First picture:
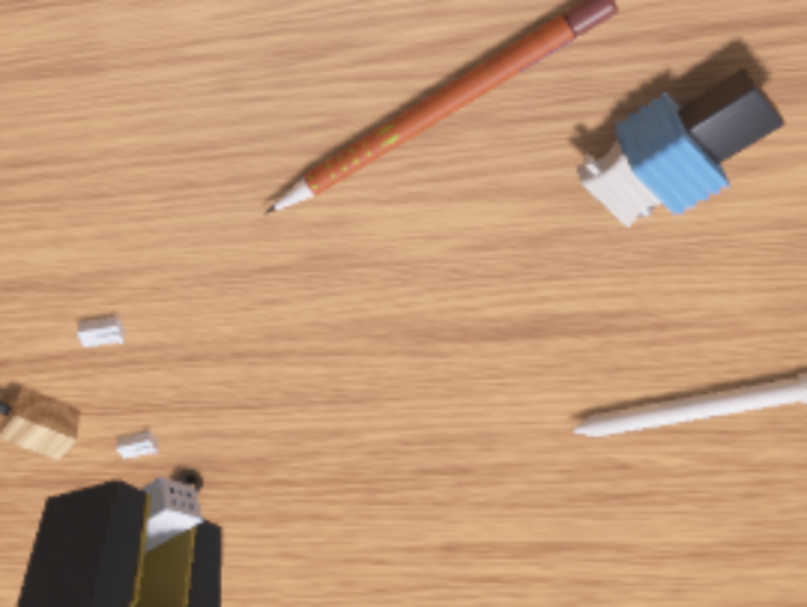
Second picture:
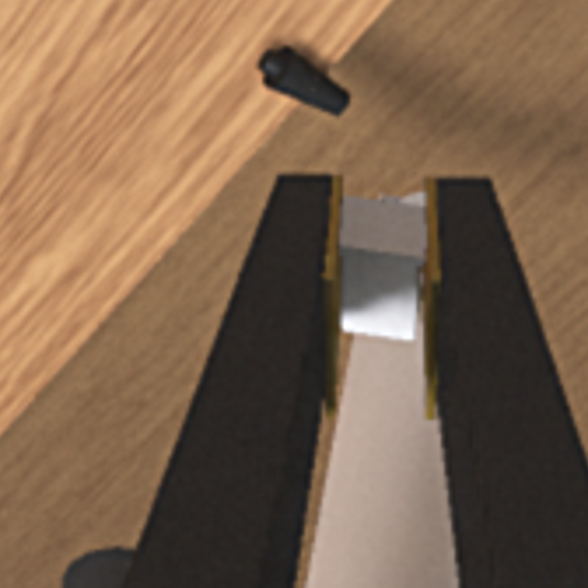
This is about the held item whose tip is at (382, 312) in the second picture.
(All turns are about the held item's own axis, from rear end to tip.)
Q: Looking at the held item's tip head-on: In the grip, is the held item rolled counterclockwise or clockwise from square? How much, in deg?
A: 8.4 deg counterclockwise

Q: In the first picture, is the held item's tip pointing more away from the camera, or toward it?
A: toward
